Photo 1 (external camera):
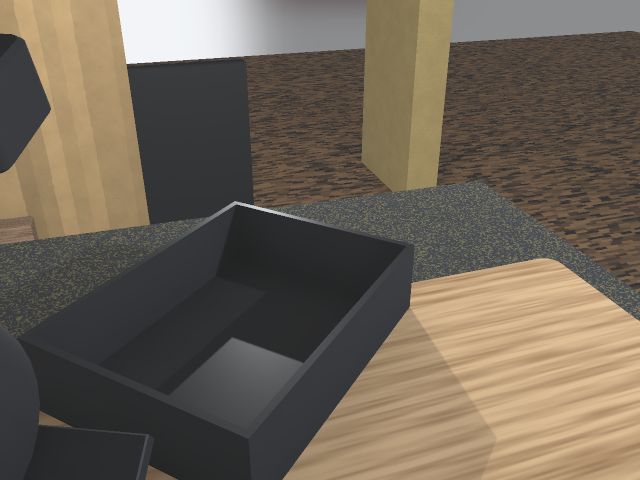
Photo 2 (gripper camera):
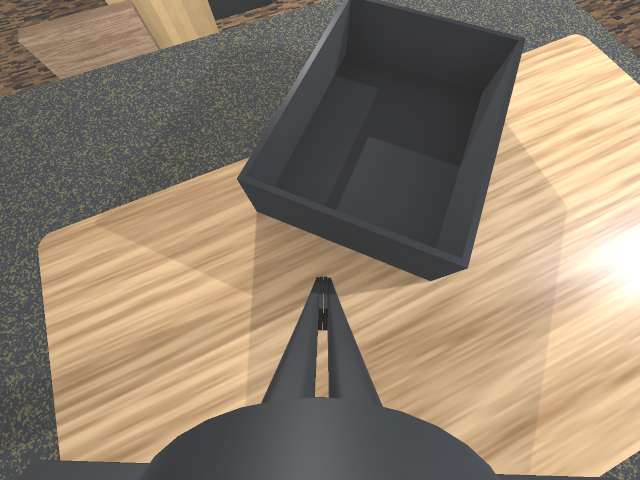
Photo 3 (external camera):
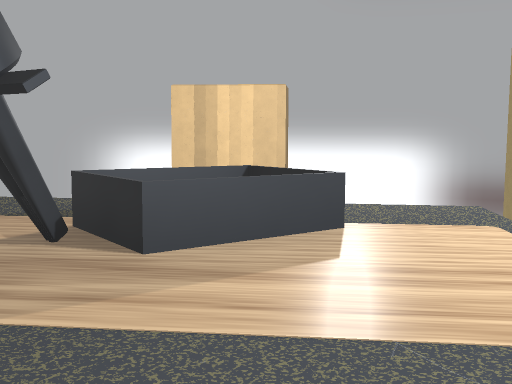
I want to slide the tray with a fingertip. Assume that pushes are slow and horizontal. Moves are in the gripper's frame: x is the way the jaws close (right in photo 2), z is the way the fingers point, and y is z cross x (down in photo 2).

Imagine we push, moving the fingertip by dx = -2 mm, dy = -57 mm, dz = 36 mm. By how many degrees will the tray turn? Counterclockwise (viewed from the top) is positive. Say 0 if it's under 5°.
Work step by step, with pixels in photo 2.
The push goes from (323, 285) to (322, 196).
In photo 2, it goes mostly up.
The center of mass is at (384, 135). Projected to the push's height, it's at (381, 144).
The push's line passes left of the center of mass.
Pushing up, left of the center of mass, turns it clockwise.
Answer: -10

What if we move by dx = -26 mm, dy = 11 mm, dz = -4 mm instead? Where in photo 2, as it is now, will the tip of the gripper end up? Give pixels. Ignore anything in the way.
(284, 302)

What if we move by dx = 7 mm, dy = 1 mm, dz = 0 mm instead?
(333, 287)
